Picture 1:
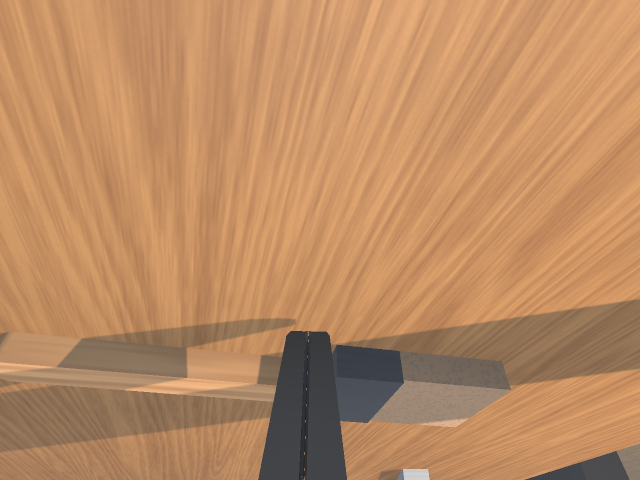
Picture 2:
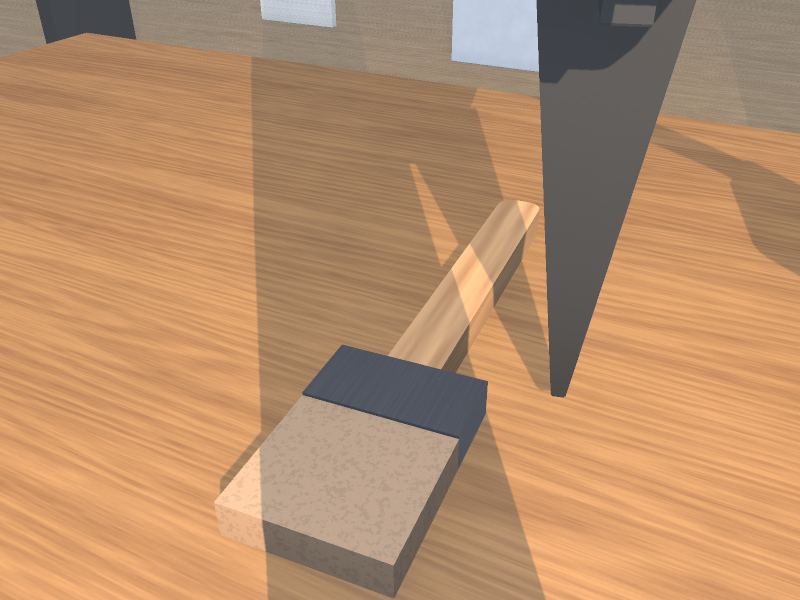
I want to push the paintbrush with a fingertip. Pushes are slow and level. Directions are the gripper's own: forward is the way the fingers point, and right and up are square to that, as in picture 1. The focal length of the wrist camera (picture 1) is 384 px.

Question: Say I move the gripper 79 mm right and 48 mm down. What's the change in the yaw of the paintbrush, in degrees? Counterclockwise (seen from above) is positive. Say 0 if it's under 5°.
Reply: -7
